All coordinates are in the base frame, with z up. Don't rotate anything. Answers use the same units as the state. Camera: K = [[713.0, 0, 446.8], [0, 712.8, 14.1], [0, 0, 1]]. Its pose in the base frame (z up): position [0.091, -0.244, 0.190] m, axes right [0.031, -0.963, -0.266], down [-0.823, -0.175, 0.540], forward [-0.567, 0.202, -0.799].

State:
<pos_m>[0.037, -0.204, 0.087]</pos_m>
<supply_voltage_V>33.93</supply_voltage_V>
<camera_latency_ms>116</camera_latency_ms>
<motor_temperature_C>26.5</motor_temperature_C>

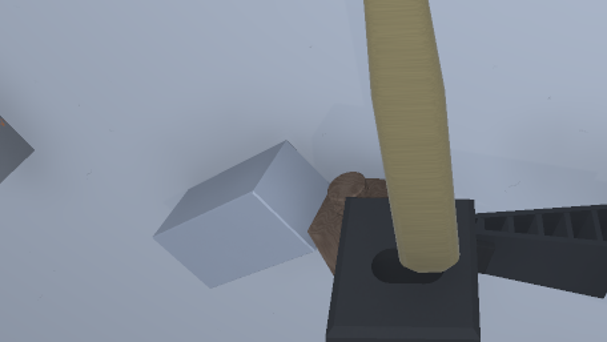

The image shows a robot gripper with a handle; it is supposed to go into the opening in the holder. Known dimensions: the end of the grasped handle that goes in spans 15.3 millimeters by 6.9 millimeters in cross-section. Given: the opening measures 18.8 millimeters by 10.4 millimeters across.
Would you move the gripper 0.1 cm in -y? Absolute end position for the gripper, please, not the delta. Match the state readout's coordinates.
[0.037, -0.205, 0.087]
